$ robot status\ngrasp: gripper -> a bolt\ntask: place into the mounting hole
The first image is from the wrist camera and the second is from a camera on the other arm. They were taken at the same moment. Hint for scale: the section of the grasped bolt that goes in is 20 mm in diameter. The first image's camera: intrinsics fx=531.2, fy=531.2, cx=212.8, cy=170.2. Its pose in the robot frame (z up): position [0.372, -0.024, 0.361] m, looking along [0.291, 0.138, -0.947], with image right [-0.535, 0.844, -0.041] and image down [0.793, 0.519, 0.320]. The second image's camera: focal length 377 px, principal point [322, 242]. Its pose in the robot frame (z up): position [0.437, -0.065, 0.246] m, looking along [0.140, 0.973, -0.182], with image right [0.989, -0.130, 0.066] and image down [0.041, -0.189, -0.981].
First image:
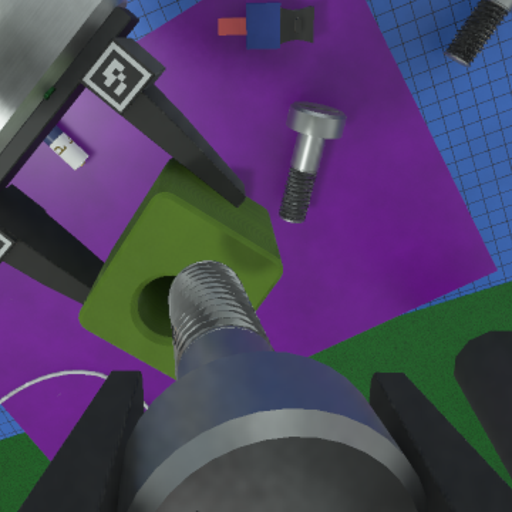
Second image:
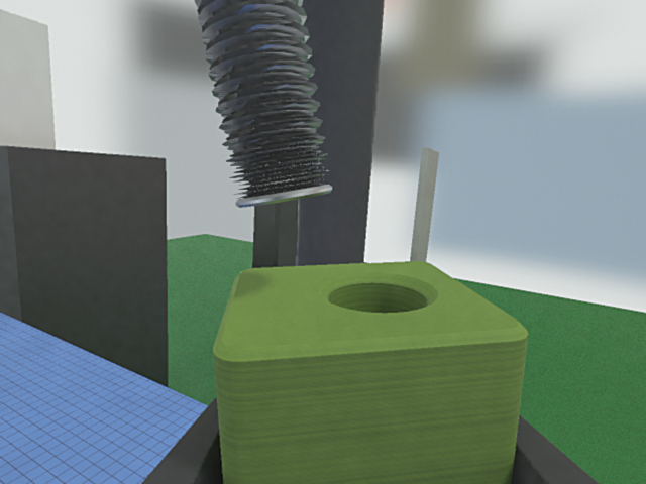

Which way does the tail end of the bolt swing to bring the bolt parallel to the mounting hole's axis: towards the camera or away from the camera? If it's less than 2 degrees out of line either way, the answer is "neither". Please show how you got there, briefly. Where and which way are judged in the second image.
If it were straight, the bolt would be seen about 84° from end-on
It's seen about 88° from end-on
Its tail end leans 88 - 84 = 4° away from the camera, so its tip points towards the camera
Final answer: Towards

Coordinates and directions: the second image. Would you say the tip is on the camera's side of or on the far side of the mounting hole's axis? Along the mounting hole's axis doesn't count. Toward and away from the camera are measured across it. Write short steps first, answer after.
The second image: tip at [284, 199], mounting hole at [377, 289]
The first image: tip at [205, 294], mounting hole at [170, 310]
Let g be the gap along the axis, d the offset away from the second image's camera, and s the offset to the right in the second image
s ≈ -18.9 mm
In the second image it looks 17.1 mm out along the axis: 0.94 g + 0.33 d + 0.04 s = 17.1
In the first image it looks 8.3 mm across the axis (right is positive): 0.86 d - 0.51 s = 8.3
Solving: g = 19.5 mm, d = -1.6 mm
Final answer: Camera's side

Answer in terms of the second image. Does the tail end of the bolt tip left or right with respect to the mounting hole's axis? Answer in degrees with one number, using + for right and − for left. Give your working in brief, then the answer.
Tip at [284, 199]
30 mm back along its center line: [256, 39]
If it were straight, that would be at [279, 34]
The difference has a component of 24.5 px left
At about 5.41 px/mm, that's 24.5 / 5.41 = 4.5 mm
Its tail end leans asin(4.5 / 30) = 9° that way, so its tip points right
Final answer: -9

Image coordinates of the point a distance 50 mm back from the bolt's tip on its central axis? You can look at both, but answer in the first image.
[237, 411]

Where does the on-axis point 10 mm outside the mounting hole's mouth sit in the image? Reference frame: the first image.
[167, 327]

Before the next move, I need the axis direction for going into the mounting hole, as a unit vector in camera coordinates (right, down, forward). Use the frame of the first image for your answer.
[0.02, -0.24, 0.97]

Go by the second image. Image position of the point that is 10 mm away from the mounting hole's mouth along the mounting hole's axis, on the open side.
[378, 243]

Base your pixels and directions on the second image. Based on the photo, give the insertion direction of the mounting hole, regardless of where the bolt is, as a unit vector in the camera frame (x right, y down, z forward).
[0.01, 0.98, 0.21]

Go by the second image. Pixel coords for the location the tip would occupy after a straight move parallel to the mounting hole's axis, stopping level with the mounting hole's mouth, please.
[287, 292]

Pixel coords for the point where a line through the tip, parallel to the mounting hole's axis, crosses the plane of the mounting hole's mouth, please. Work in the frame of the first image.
[207, 263]
